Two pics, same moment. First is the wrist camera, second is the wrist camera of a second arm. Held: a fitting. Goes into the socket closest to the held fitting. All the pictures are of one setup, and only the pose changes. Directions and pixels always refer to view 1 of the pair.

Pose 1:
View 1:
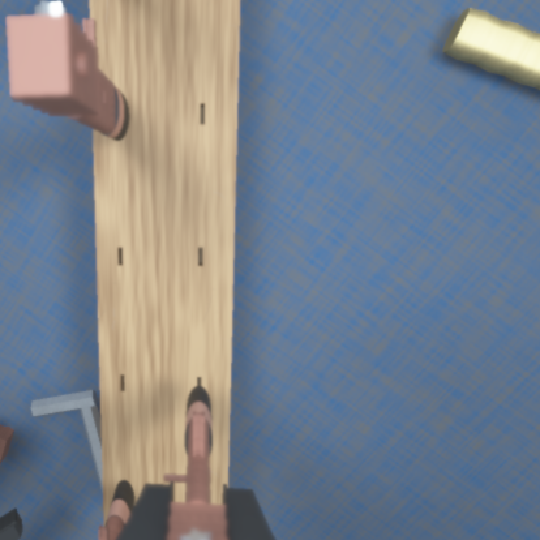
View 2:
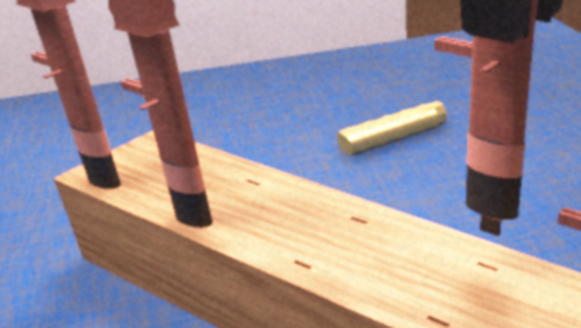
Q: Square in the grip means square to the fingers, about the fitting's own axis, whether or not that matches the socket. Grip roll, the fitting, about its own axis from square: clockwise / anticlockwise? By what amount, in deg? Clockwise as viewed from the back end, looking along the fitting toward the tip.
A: 0°
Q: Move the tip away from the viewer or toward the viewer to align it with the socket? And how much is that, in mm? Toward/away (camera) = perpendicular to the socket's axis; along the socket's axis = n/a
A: 0.0 mm
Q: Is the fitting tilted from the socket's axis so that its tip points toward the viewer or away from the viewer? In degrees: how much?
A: 0°
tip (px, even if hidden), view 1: x=198, y=399
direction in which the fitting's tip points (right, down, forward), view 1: [0.12, -0.20, 0.97]

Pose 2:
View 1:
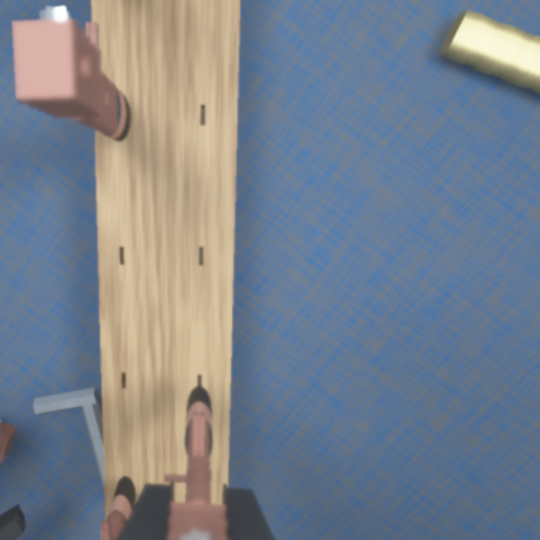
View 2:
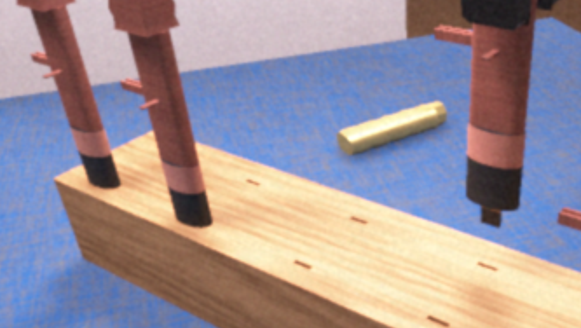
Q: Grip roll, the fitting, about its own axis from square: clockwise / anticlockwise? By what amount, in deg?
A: 0°
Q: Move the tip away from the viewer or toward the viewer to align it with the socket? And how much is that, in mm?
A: 0.0 mm
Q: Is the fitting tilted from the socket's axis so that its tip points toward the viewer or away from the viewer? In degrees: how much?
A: 0°
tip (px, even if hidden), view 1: x=199, y=399
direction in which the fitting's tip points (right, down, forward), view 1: [0.12, -0.20, 0.97]

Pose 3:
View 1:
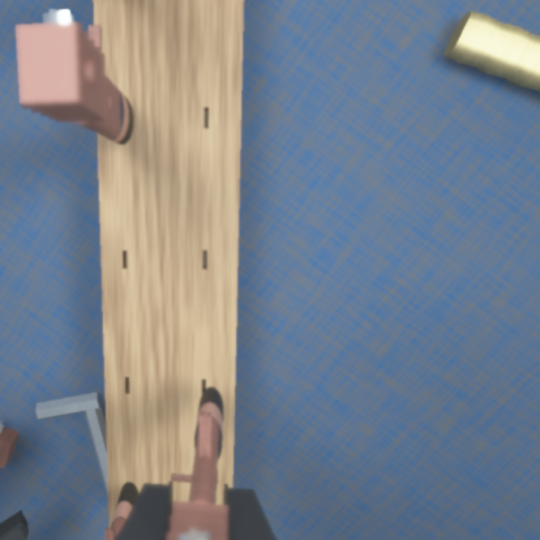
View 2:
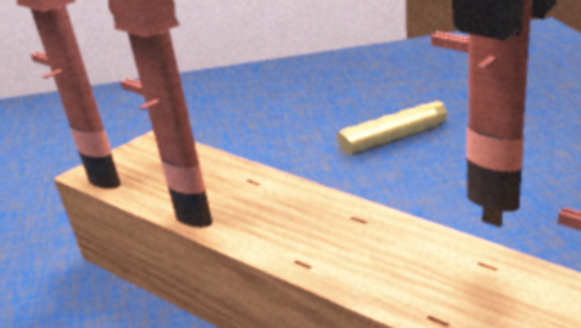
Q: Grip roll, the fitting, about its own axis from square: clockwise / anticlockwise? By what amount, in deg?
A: 0°
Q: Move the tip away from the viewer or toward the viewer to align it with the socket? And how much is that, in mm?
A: 0.6 mm away
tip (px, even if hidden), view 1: x=212, y=400
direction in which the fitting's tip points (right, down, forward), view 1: [0.17, -0.20, 0.96]

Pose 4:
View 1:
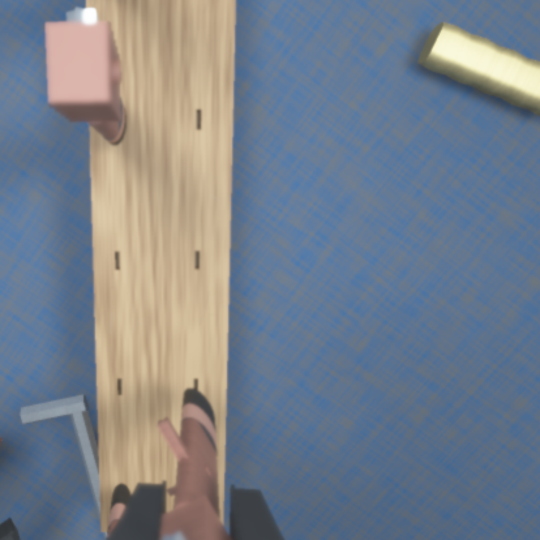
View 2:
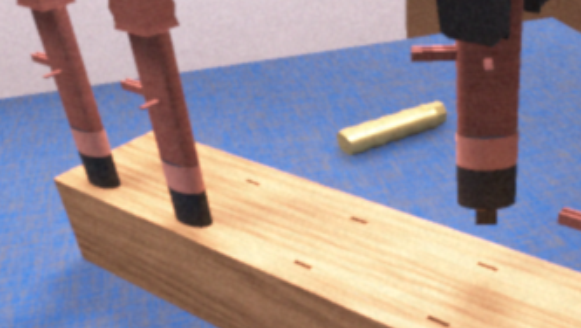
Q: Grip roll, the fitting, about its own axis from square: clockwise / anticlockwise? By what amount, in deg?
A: 30° anticlockwise
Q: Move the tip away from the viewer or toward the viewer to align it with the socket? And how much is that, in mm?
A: 1.0 mm away
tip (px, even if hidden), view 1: x=199, y=399
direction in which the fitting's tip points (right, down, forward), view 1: [0.12, -0.20, 0.97]
